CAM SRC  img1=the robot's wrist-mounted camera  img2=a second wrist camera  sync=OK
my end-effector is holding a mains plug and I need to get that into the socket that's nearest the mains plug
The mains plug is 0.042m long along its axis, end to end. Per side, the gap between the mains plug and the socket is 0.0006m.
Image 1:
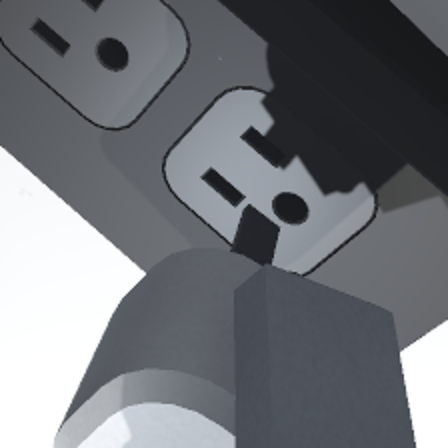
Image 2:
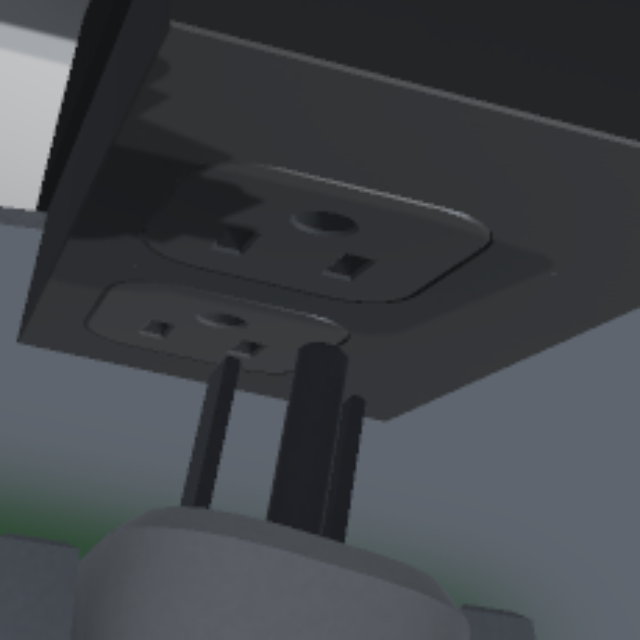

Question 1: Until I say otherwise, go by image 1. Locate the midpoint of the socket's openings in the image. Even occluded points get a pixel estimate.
[265, 186]
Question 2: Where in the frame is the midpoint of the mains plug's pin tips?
[263, 259]
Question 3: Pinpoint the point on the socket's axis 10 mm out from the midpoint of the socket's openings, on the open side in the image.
[247, 222]
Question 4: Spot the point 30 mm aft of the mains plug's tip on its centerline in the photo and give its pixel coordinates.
[222, 422]
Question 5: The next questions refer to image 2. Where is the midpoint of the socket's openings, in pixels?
[306, 240]
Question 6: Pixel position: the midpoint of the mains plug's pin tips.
[303, 369]
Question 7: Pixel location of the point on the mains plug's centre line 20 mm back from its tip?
[262, 596]
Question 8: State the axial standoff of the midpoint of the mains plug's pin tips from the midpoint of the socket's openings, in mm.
14.2 mm
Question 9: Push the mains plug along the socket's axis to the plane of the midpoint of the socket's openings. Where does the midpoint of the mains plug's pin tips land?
[321, 226]
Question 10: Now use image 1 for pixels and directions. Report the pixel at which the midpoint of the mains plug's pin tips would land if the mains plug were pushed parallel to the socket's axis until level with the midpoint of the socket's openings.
[287, 205]
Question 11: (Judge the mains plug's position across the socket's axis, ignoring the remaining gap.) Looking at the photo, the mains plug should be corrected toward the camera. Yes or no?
Yes
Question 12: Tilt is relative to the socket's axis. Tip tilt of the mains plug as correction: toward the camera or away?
As correction, the tip should be tilted 3.2° toward the camera.
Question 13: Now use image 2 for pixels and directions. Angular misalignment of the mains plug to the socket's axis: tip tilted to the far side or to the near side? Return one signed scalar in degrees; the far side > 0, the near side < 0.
6.4
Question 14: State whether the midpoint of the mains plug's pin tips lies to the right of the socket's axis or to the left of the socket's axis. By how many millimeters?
right, 1.3 mm
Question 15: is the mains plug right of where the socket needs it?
yes
